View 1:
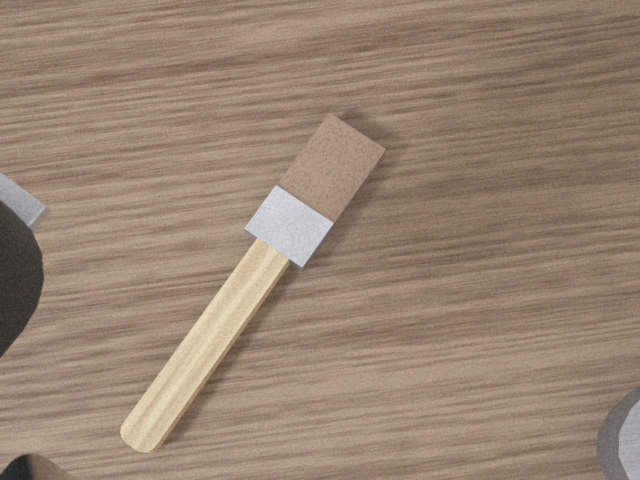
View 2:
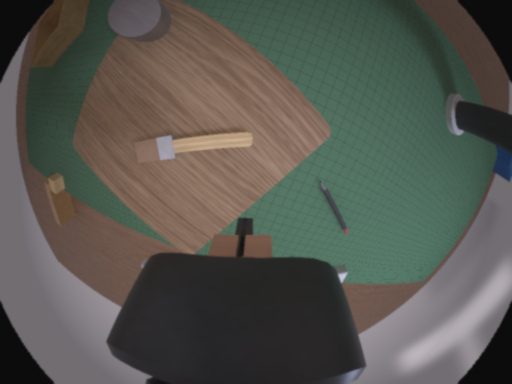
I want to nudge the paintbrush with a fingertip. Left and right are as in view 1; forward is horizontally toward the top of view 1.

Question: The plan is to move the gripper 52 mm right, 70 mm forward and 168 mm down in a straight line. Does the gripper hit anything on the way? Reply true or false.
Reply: true
